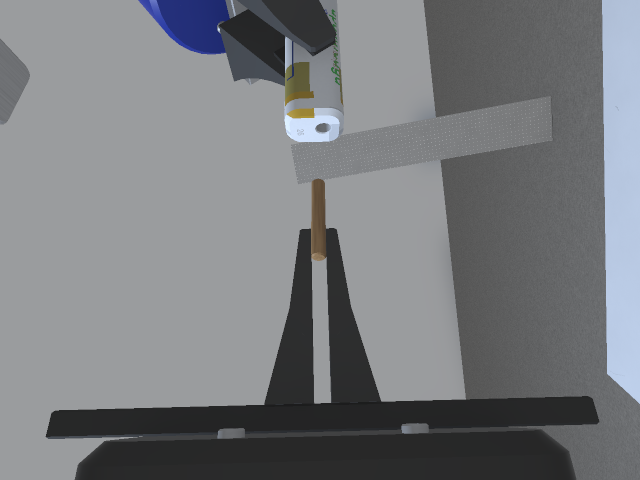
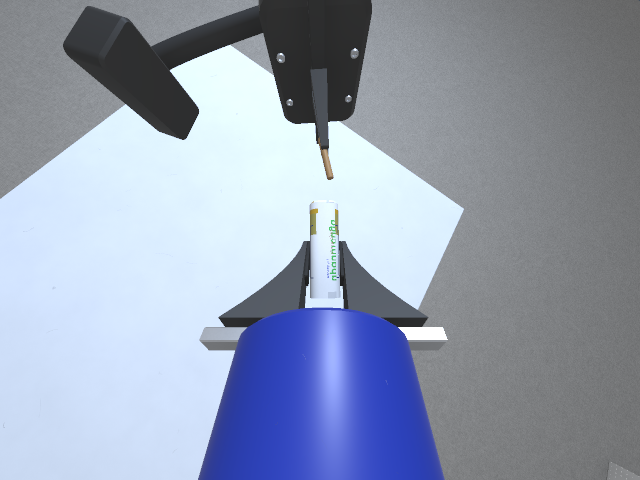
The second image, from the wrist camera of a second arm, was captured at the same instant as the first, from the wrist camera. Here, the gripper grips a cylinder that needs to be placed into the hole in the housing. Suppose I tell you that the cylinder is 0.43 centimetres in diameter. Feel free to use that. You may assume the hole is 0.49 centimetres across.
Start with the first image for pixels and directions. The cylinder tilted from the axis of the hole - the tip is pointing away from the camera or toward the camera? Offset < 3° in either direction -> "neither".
away
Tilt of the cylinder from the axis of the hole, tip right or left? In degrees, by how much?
1° right
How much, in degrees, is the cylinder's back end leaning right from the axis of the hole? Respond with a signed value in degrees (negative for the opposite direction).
-1
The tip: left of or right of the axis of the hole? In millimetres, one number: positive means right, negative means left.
-2.3
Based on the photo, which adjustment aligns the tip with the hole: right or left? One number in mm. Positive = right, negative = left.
+2.3
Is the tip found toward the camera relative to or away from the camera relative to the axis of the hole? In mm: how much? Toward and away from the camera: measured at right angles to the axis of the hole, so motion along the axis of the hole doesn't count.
4.7 mm away
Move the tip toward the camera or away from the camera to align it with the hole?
toward
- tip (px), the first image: [318, 182]
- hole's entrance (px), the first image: [323, 128]
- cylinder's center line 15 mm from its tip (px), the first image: [318, 220]
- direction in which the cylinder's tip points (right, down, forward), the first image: [-0.01, -0.84, 0.54]
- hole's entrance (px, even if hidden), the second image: [323, 206]
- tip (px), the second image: [330, 178]
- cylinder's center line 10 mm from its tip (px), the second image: [327, 164]
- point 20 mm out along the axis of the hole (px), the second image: [323, 176]
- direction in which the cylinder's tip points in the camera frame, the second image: [0.22, 0.96, -0.15]
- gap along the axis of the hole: 17.1 mm
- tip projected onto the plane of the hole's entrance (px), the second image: [331, 204]
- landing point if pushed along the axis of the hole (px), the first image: [316, 137]
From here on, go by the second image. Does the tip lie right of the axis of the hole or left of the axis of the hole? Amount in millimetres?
4.7 mm right
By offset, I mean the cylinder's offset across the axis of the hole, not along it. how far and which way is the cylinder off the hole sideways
4.7 mm right
